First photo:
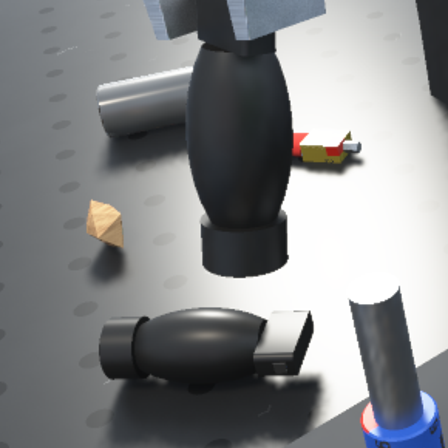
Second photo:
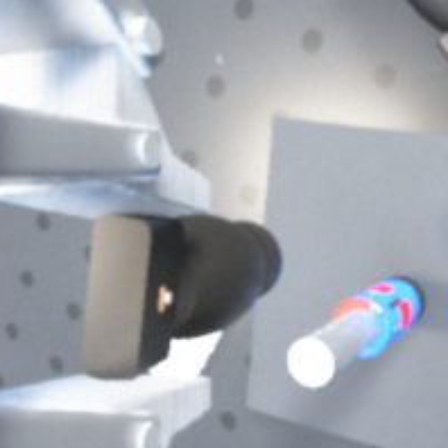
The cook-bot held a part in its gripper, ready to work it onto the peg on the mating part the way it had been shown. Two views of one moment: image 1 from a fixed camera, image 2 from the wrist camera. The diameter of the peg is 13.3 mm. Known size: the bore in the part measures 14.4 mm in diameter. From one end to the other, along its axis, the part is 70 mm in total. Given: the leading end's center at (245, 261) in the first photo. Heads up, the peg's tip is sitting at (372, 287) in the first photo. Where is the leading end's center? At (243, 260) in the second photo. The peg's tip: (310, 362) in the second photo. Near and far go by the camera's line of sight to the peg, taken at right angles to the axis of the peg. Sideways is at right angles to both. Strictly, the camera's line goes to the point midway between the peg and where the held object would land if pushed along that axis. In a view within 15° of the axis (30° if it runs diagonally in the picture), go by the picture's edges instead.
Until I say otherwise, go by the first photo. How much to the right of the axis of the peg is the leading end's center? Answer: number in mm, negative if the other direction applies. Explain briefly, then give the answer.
Leading end at (245, 261), peg at (372, 287)
Gap along the axis ≈ 6.6 mm
Pushed straight on, it lands at (251, 283)
Its miss has a component of 117.3 px left
Scale that way ≈ 3.98 px/mm
Offset = 117.3 / 3.98 = 29.5 mm
Answer: -29.5
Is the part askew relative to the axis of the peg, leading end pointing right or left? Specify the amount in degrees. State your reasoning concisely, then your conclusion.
Leading end at (245, 261)
50 mm back along its center line: (237, 71)
If it were straight, that would be at (200, 88)
The difference has a component of 38.2 px right
At about 4.21 px/mm, that's 38.2 / 4.21 = 9.1 mm
Its tail end leans asin(9.1 / 50) = 10° that way, so its leading end points left
Answer: Left, 10 deg
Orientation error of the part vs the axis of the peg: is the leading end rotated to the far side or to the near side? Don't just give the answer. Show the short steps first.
If it were straight, the part would be seen about 58° from end-on
It's seen about 68° from end-on
Its tail end leans 68 - 58 = 10° to the far side, so its leading end points to the near side
Answer: Near side
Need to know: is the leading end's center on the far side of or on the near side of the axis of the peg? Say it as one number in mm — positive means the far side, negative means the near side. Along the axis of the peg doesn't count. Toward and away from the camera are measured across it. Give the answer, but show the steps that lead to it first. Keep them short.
The first photo: leading end at (245, 261), peg at (372, 287)
The second photo: leading end at (243, 260), peg at (310, 362)
Let g be the gap along the axis, d the offset away from the first photo's camera, and s the offset to the right in the first photo
s ≈ -29.5 mm
In the first photo it looks 13.3 mm out along the axis: 0.83 g + 0.56 d + 0.03 s = 13.3
In the second photo it looks -0.4 mm out along the axis: 0.5 g - 0.81 d - 0.3 s = -0.4
Solving: g = 6.6 mm, d = 15.5 mm
Answer: +15.5
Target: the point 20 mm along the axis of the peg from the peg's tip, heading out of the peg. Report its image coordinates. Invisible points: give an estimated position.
(358, 220)
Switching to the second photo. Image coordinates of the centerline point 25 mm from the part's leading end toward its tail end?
(212, 270)
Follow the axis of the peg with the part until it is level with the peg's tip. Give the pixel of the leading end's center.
(255, 257)
